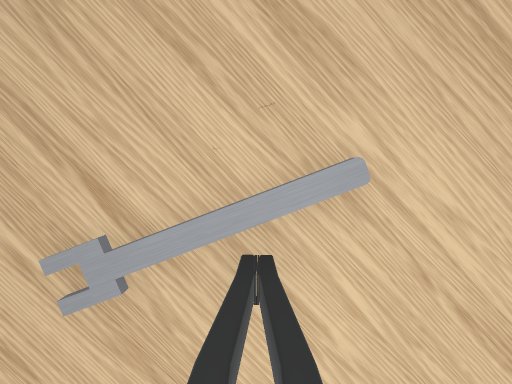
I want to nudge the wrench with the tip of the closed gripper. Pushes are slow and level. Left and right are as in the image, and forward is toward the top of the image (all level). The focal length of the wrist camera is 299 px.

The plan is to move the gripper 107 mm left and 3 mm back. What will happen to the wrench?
It slides, and turns clockwise by about 15° (seen from above).
